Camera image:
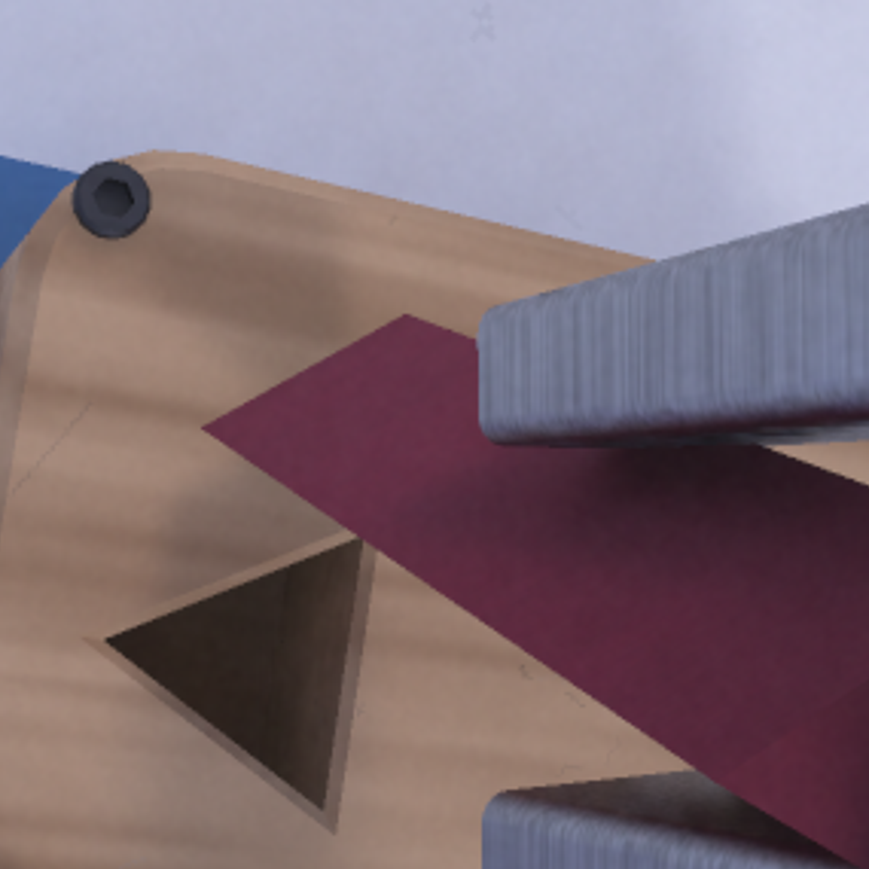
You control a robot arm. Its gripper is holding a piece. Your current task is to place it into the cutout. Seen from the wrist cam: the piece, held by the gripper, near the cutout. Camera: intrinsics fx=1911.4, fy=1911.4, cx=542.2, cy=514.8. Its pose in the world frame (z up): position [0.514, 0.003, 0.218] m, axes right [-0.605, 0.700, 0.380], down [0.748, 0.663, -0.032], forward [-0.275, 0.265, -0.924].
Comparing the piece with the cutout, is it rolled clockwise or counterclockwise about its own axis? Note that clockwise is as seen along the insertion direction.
counterclockwise
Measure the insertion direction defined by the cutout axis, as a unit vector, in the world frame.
[0.00, 0.00, -1.00]
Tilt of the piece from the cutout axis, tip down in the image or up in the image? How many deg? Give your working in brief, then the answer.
Tip at (333, 428)
50 mm back along its center line: (670, 618)
If it were straight, that would be at (621, 353)
The difference has a component of 262.9 px down in the image
At about 20.33 px/mm, that's 262.9 / 20.33 = 12.9 mm
Its back end leans asin(12.9 / 50) = 15° that way, so its tip points up in the image
So: up, 15°
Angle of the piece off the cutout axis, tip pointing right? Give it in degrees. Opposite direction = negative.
-4
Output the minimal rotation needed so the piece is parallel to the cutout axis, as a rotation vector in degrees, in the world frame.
[13, -9, 0]
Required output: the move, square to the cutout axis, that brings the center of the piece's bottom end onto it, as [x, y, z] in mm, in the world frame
[15.1, 8.7, 0.0]
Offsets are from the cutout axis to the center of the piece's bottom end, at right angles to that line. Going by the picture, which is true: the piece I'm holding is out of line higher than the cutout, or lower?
higher
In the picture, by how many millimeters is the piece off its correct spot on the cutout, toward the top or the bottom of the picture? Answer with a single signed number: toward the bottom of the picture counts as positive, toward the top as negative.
-17.1 mm
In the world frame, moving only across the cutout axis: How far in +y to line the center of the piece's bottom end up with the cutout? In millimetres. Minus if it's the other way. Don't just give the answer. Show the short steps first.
Move right ≈ -3.3 mm, along [-0.65, 0.76, 0.00]
Move down in the image ≈ 17.1 mm, along [0.76, 0.65, 0.00]
y: -3.3 × 0.76 + 17.1 × 0.65 = 8.6 mm
So: 8.6
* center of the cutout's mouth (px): (269, 662)
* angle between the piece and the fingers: 17°
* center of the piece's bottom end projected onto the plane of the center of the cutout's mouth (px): (313, 434)
